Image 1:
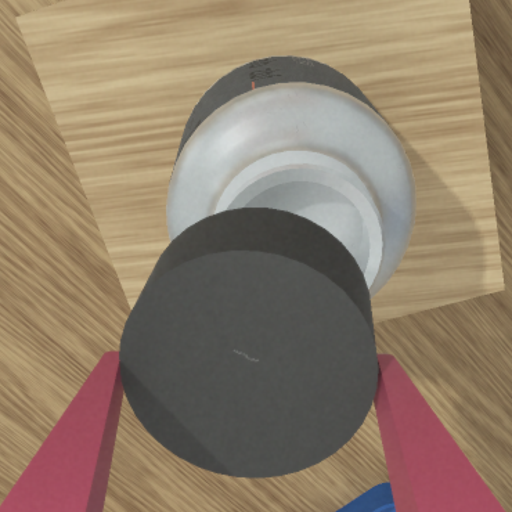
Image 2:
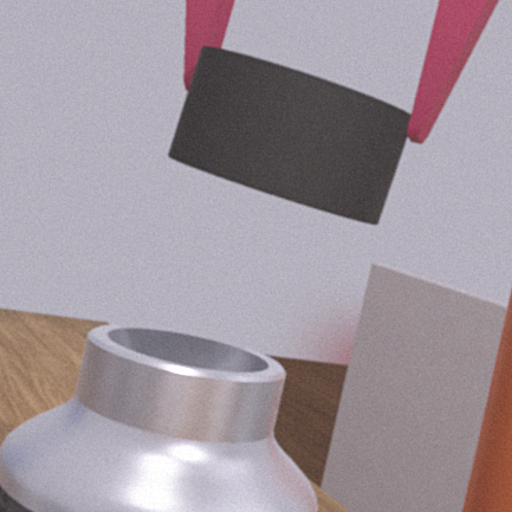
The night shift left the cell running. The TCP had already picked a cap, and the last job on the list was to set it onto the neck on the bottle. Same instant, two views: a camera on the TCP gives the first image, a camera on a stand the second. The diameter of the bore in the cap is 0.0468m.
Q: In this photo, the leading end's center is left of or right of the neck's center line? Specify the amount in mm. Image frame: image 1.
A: Left, 12 mm
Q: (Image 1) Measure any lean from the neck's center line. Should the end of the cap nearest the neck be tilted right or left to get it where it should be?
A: left
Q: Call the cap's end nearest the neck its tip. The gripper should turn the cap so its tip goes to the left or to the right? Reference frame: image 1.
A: So the tip goes to the left.
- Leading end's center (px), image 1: [256, 317]
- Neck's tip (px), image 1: [297, 252]
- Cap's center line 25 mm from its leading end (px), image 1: [246, 374]
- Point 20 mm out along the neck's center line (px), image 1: [303, 282]
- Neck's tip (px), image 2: [188, 349]
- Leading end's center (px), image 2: [273, 190]
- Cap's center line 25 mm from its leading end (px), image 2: [308, 83]
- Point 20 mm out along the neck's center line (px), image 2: [207, 264]
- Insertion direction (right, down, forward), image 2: [-0.22, 0.97, 0.07]
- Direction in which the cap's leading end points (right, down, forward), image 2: [-0.31, 0.95, 0.09]
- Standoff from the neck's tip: 40 mm
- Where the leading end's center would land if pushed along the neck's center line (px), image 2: [235, 362]
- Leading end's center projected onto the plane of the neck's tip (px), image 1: [253, 253]
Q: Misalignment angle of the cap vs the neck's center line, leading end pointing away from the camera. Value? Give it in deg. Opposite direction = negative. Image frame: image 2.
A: 1.7
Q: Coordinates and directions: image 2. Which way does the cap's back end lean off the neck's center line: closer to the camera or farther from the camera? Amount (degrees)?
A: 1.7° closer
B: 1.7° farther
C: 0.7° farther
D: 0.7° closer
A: A
